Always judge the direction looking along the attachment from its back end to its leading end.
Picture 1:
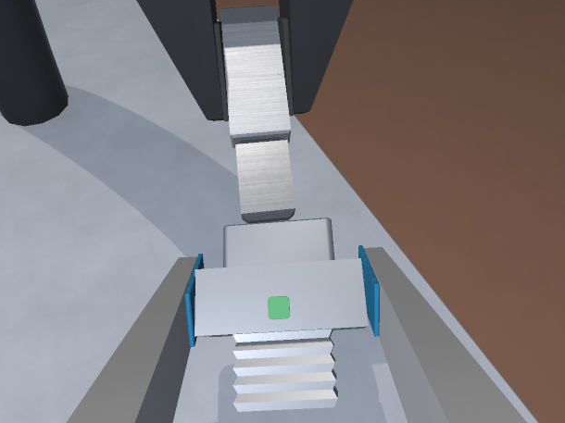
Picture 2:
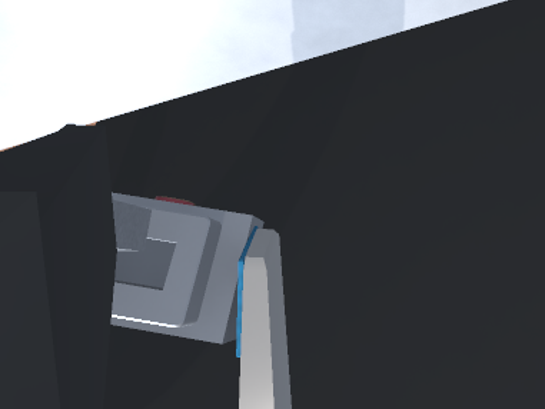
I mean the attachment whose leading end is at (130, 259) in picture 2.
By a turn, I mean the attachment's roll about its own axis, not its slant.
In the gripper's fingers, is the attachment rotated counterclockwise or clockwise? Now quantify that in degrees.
counterclockwise, 6°

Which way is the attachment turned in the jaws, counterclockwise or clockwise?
counterclockwise
